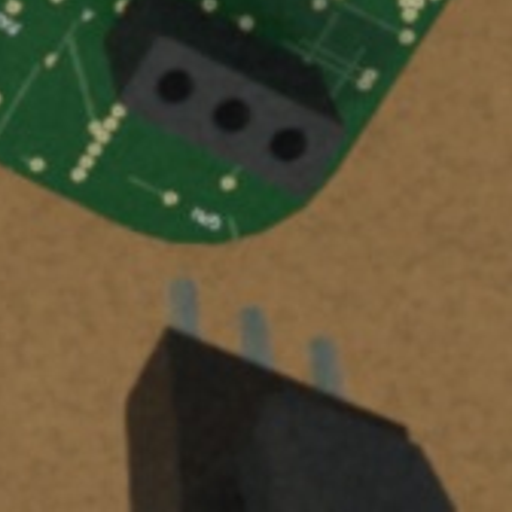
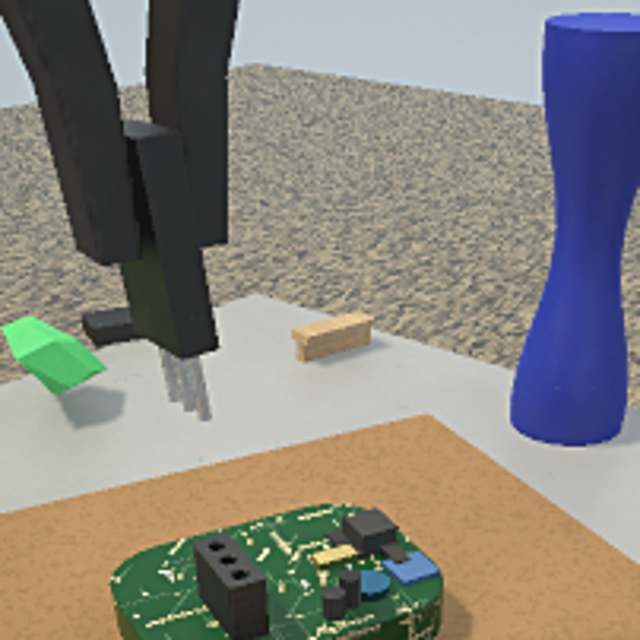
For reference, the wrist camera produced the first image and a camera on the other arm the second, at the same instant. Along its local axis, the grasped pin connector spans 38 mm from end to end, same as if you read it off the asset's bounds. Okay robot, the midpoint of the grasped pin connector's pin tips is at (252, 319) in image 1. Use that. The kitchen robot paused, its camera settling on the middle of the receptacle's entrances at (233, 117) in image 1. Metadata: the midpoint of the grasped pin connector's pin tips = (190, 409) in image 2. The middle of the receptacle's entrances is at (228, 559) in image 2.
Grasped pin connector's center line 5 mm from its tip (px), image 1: (258, 362)
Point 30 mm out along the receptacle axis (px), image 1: (306, 322)
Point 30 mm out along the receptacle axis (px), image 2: (210, 387)
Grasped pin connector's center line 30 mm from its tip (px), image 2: (145, 195)
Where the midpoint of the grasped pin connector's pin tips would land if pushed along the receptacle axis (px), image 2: (208, 559)
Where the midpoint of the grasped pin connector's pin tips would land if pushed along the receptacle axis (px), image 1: (194, 139)
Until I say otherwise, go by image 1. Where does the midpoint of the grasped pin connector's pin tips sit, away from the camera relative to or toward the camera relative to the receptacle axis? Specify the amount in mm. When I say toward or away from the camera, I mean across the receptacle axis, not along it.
Away, 0.7 mm
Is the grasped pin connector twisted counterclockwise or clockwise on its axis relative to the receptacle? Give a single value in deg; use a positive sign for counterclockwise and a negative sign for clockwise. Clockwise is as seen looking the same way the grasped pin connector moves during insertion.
5
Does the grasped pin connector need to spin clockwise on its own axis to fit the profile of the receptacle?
Yes
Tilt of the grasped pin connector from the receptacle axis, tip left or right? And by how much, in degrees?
Right, 5 degrees
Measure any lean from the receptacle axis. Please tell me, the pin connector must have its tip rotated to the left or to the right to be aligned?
To the left.
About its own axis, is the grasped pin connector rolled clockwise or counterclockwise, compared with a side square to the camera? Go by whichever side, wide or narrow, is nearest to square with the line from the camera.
Clockwise
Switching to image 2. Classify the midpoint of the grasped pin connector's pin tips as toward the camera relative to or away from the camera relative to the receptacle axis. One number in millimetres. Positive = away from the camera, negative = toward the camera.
0.6
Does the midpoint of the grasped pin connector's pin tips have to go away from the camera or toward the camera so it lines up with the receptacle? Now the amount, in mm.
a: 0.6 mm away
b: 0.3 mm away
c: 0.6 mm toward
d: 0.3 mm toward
c
